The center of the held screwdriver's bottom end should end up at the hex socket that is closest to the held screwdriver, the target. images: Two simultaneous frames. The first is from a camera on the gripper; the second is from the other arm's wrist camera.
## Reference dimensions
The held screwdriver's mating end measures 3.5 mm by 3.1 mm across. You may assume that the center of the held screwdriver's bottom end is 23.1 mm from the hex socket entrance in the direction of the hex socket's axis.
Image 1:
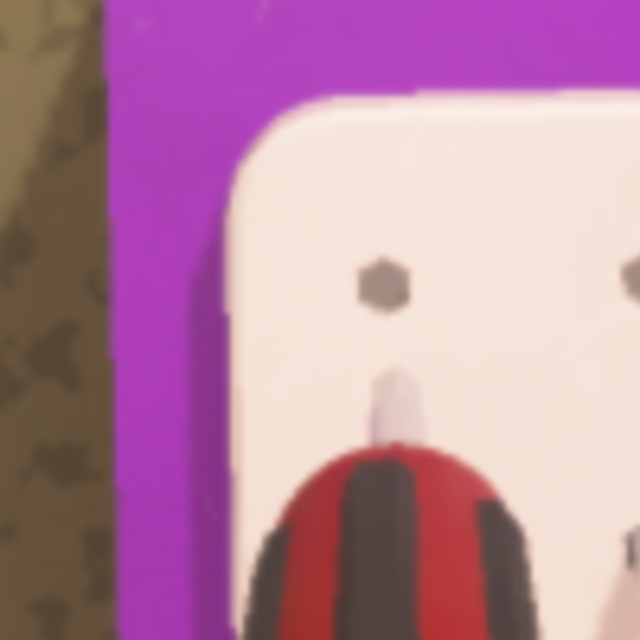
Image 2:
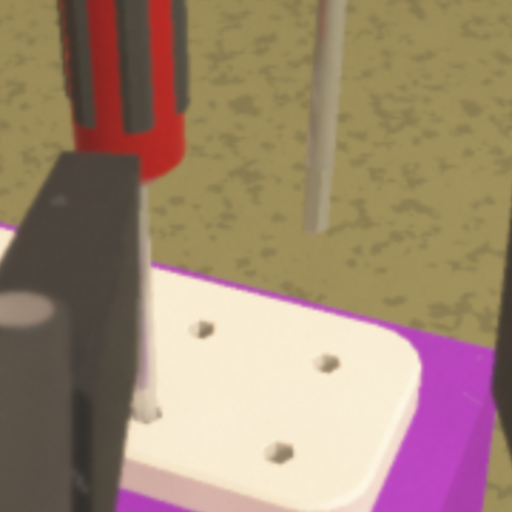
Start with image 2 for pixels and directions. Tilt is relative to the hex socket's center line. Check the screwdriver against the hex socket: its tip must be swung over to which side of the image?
Right

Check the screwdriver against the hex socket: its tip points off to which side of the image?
Left

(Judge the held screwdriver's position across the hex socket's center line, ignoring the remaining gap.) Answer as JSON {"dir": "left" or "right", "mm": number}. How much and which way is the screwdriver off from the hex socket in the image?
{"dir": "left", "mm": 2.1}

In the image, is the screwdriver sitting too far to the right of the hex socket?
No

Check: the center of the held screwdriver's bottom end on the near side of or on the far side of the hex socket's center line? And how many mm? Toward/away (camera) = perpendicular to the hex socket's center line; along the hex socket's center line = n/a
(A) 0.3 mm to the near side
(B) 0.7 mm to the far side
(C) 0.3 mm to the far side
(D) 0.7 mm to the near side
B

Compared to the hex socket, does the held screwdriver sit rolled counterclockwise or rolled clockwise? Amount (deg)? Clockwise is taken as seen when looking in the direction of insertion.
Can't tell exactly from this view: probably between 22° clockwise and 8° counterclockwise. A closer look or another angle would help.

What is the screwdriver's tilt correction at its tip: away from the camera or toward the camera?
The tip needs 2° away from the camera.

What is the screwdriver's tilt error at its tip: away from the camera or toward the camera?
The tip is off by 2° toward the camera.
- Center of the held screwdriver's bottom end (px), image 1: (396, 392)
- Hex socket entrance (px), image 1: (384, 288)
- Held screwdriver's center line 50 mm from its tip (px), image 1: (396, 584)
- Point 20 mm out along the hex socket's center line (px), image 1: (394, 348)
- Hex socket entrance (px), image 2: (325, 362)
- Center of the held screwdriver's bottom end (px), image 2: (315, 226)
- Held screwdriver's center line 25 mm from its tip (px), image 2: (327, 60)
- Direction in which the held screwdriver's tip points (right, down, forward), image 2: [-0.01, 0.83, 0.56]
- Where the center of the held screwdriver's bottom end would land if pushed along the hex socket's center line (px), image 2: (311, 358)
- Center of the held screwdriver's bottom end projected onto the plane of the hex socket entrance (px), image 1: (383, 319)

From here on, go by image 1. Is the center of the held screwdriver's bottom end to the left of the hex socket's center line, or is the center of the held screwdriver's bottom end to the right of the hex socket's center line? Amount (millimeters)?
0.0 mm
